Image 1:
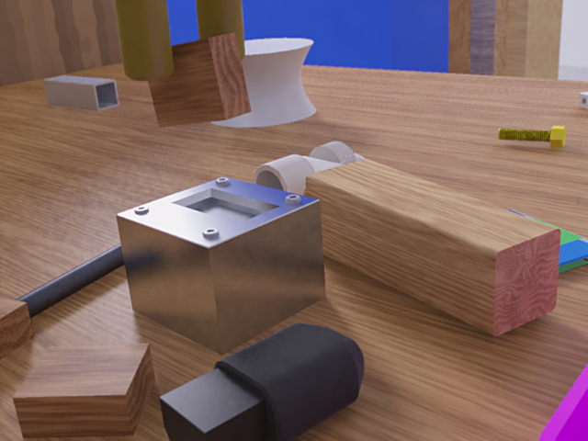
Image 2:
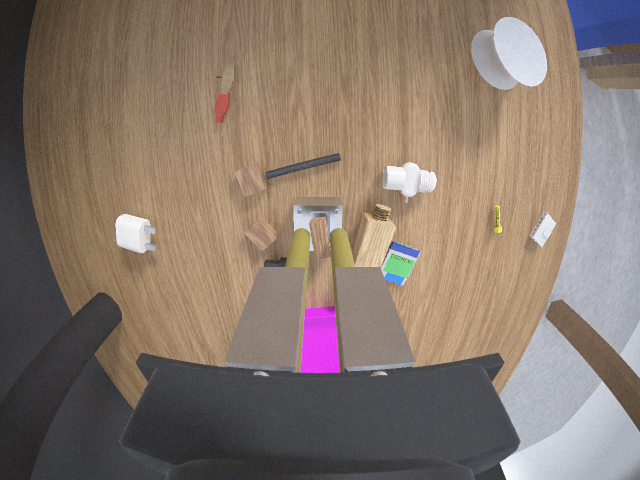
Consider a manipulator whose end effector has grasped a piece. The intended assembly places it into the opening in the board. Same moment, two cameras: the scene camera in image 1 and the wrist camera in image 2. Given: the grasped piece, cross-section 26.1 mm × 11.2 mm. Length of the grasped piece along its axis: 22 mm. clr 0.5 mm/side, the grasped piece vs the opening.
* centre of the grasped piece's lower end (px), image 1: [204, 119]
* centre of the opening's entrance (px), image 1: [223, 204]
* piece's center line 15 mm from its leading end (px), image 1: [192, 66]
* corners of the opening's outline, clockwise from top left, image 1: [179, 202], [210, 190], [270, 206], [239, 219]
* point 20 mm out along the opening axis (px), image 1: [216, 138]
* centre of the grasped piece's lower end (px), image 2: [320, 234]
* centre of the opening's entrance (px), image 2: [320, 228]
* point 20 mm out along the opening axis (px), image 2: [320, 237]
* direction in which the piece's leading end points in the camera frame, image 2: [0.01, -0.22, 0.97]
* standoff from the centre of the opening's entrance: 24.8 mm
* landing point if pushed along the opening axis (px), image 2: [320, 224]
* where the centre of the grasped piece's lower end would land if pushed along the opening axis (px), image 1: [214, 201]
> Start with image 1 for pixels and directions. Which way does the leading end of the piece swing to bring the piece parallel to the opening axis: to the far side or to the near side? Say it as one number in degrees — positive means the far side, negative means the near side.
+6
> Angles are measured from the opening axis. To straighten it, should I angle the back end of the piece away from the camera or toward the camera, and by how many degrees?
Toward the camera, 6 degrees
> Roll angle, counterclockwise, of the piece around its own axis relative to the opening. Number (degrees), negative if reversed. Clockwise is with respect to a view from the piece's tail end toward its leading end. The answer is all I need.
+9
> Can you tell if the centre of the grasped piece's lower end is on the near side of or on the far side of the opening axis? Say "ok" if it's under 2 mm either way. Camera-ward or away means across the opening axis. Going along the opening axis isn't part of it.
far side
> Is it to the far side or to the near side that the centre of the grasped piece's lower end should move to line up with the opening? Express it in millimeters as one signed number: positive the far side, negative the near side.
-3.3
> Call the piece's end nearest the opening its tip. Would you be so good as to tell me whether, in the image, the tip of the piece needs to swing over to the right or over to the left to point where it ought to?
It needs to swing 6° over to the left.
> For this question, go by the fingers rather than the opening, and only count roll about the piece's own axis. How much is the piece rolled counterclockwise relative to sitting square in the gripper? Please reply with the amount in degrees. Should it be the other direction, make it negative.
+9
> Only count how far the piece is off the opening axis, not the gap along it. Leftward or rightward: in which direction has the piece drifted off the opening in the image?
Leftward
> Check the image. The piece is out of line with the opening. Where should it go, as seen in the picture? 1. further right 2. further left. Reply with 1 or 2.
1
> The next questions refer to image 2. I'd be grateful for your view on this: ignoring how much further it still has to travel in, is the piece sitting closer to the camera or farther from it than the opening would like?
closer
